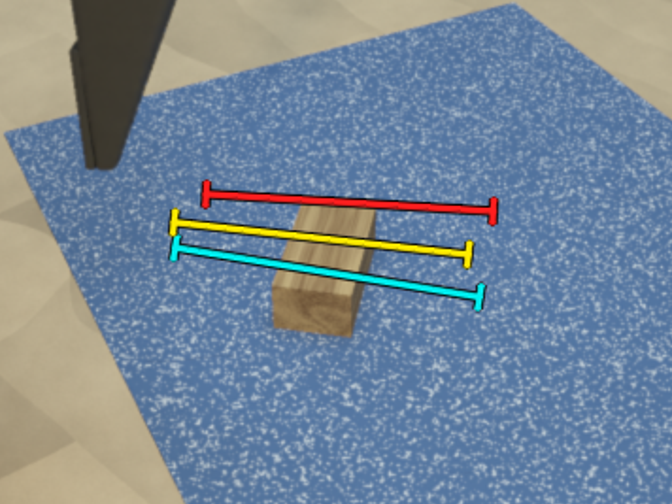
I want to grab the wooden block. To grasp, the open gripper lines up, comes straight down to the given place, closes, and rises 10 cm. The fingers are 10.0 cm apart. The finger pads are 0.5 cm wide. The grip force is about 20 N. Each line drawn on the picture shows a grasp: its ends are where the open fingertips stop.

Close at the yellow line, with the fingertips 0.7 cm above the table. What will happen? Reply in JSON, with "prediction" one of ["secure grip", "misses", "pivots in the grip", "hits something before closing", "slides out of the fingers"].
{"prediction": "secure grip"}
